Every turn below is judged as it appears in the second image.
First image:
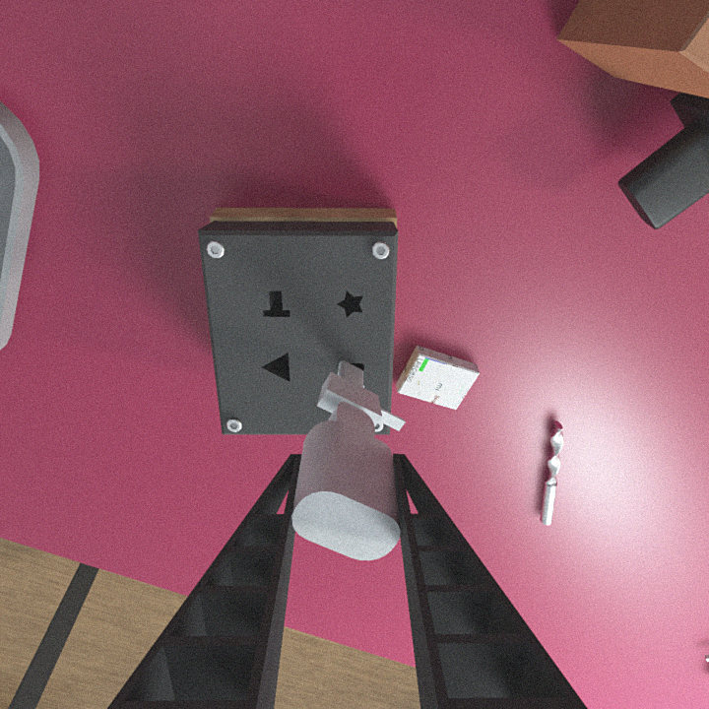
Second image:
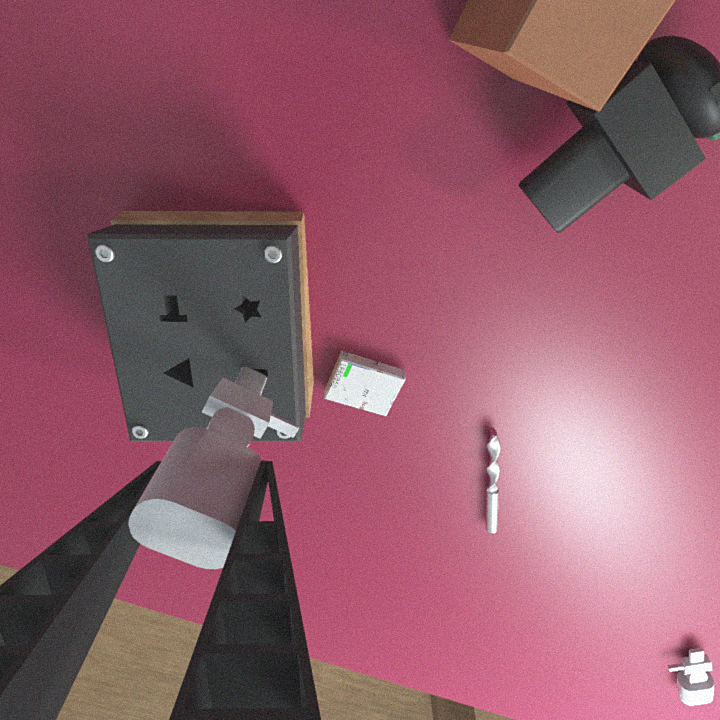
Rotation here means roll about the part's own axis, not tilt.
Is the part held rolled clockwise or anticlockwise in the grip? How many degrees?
29 deg clockwise
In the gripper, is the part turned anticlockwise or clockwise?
clockwise
